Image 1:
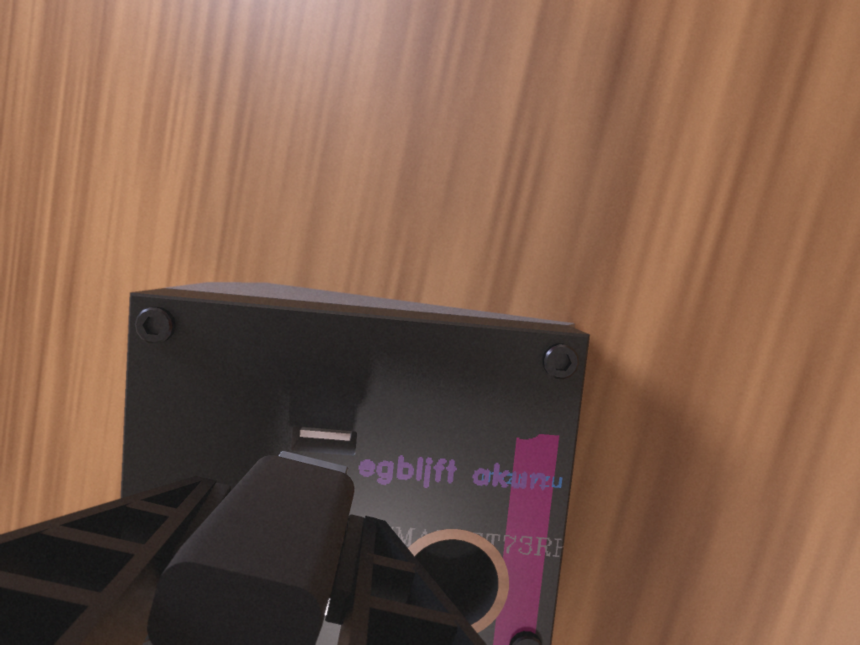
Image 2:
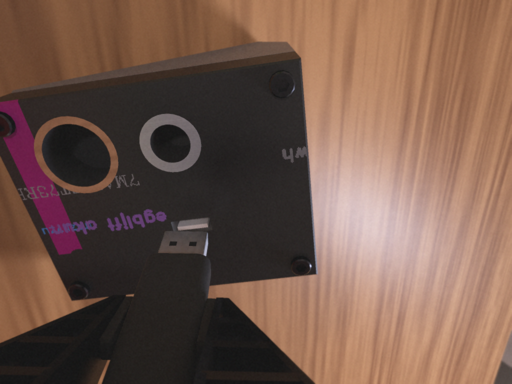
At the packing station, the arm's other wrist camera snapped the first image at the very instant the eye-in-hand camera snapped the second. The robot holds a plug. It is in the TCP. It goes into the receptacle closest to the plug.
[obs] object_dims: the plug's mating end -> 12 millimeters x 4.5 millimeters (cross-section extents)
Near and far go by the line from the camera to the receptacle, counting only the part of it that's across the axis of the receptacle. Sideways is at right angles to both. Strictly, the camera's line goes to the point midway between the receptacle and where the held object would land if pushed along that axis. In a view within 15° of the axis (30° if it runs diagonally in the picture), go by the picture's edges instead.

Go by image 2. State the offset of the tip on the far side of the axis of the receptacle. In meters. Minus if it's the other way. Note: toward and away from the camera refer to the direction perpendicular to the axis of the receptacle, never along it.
-0.0025

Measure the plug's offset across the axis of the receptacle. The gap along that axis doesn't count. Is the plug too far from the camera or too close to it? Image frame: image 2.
Too close to the camera, by 2.5 mm.

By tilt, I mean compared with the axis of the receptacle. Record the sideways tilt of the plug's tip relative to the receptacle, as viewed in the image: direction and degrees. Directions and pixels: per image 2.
Left, 2°

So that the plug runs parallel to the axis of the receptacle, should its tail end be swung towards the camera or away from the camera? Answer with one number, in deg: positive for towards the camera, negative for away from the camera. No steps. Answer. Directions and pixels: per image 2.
4

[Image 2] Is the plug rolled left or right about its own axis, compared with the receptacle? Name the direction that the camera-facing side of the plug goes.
right

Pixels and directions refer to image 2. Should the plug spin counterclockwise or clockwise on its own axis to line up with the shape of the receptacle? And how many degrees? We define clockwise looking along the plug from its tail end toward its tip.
10 degrees counterclockwise
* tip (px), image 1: (312, 470)
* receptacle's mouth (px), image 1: (324, 441)
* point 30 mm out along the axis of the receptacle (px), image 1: (297, 504)
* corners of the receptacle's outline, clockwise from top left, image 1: (292, 426), (357, 431), (355, 455), (291, 450)
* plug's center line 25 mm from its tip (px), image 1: (286, 521)
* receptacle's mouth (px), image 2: (191, 226)
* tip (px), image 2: (186, 237)
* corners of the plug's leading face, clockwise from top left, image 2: (164, 230), (207, 231), (208, 243), (166, 242)
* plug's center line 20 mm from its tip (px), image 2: (173, 289)
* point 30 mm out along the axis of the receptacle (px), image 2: (171, 293)
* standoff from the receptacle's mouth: 0.0097 m
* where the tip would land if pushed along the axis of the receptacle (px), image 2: (192, 219)
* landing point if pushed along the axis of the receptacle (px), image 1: (319, 453)
